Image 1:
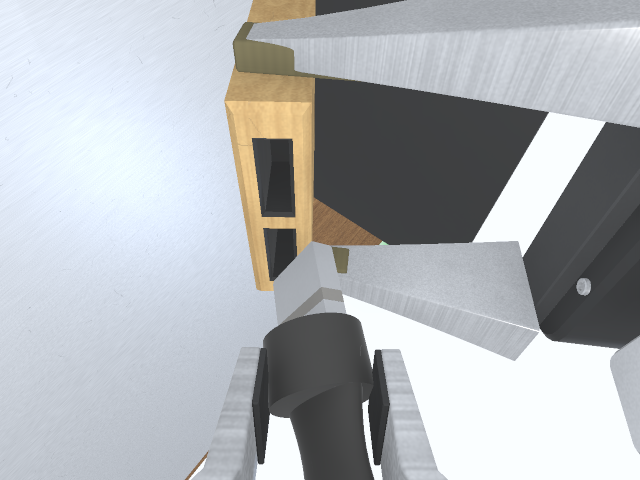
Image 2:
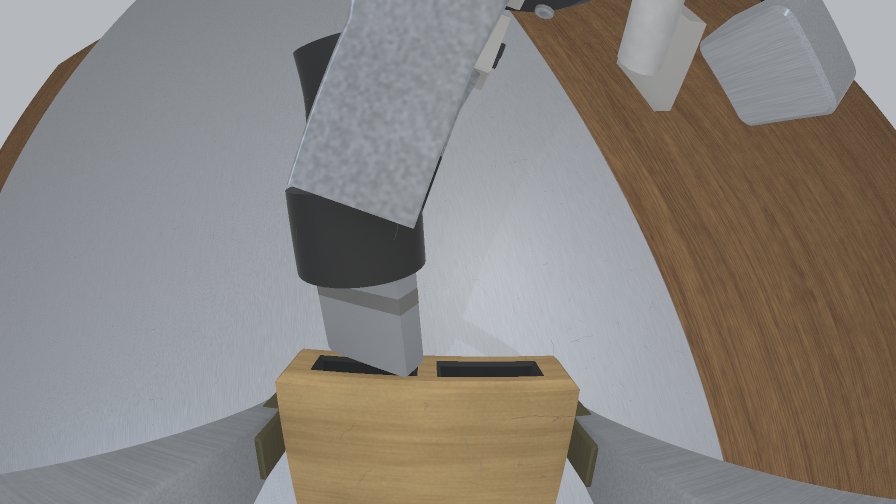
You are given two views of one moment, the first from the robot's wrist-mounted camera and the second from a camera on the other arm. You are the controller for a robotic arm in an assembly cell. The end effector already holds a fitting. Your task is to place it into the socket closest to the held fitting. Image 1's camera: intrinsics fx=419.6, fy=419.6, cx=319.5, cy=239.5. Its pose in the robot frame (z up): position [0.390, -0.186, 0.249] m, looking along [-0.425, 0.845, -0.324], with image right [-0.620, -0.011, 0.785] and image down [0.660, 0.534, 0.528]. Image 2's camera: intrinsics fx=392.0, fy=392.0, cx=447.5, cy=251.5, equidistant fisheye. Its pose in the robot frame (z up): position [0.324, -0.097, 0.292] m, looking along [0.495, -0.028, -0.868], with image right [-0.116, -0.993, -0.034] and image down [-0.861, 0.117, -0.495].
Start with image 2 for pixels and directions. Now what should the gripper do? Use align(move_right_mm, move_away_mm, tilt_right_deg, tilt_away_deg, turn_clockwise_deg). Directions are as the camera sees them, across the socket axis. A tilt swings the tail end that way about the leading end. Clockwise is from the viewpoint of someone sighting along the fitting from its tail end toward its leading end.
align(-2.1, 6.2, 7, 9, -32)

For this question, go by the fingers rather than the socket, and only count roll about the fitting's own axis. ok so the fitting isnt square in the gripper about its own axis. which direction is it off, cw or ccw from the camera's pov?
cw

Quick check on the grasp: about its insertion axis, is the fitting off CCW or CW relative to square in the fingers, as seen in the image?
CW
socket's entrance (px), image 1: (281, 256)
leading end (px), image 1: (300, 263)
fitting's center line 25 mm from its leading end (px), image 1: (314, 347)
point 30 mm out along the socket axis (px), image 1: (274, 350)
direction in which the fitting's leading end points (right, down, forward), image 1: [-0.17, -0.80, 0.57]
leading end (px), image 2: (374, 357)
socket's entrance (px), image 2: (365, 365)
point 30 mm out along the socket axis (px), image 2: (364, 240)
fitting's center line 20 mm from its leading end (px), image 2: (362, 273)
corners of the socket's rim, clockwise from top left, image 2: (322, 356), (414, 361), (413, 374), (315, 368)
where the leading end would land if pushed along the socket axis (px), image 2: (374, 376)
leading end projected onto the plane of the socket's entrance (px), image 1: (301, 250)

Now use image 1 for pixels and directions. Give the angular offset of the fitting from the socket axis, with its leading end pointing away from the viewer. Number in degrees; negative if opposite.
-5
